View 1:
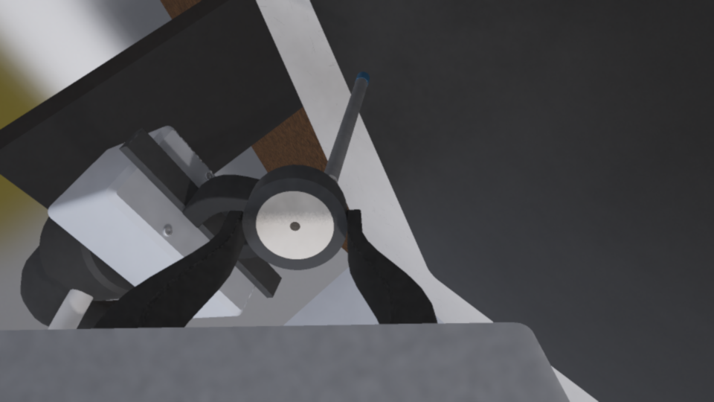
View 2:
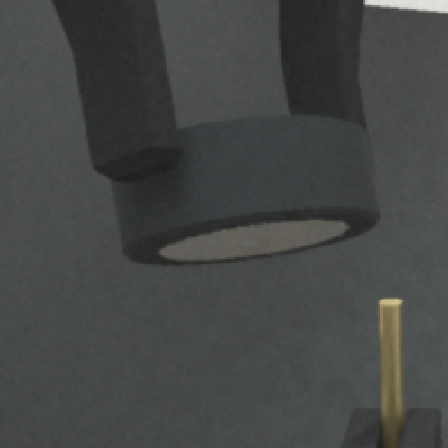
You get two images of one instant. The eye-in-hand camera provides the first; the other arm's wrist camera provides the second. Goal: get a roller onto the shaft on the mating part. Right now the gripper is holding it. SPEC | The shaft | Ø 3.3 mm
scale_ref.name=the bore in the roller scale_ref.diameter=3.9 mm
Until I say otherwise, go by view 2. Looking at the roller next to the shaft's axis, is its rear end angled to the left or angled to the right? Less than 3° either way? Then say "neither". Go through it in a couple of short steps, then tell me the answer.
Leading end at [255, 241]
10 mm back along its center line: [244, 176]
If it were straight, that would be at [251, 174]
The difference has a component of 8.5 px to the left
At about 6.89 px/mm, that's 8.5 / 6.89 = 1.2 mm
Its rear end leans asin(1.2 / 10) = 7° that way, so its leading end points to the right
So: left

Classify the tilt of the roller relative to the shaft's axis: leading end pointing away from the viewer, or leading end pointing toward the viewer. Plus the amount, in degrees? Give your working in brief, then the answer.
If it were straight, the roller would be seen about 79° from end-on
It's seen about 99° from end-on
Its rear end leans 99 - 79 = 20° away from the viewer, so its leading end points toward the viewer
So: 20° toward

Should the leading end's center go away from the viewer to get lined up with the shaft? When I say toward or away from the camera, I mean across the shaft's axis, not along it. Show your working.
View 2: leading end at [255, 241], shaft at [390, 302]
View 1: leading end at [298, 209], shaft at [311, 236]
Let g be the gap along the axis, d the offset away from view 2's camera, and s the offset to the right in view 2
s ≈ -19.1 mm
In view 2 it looks 9.5 mm out along the axis: 0.97 g + 0.25 d + 0.02 s = 9.5
In view 1 it looks -8.6 mm out along the axis: 0.77 g - 0.52 d + 0.37 s = -8.6
Solving: g = 6.8 mm, d = 13.1 mm
So: no

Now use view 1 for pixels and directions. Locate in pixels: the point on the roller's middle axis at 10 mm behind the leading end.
[296, 221]

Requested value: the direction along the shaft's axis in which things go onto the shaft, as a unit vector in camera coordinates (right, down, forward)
[0.17, -0.68, 0.71]

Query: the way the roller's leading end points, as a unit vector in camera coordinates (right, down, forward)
[-0.02, -0.43, 0.90]

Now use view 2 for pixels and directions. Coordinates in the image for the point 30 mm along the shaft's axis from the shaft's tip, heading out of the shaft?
[384, 88]

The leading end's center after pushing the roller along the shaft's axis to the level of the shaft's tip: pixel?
[258, 285]

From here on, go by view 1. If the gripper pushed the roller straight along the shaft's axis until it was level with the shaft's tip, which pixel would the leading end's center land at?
[302, 197]

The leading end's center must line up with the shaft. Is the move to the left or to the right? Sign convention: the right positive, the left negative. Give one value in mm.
8.7

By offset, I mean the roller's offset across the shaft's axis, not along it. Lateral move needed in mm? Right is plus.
8.7 mm
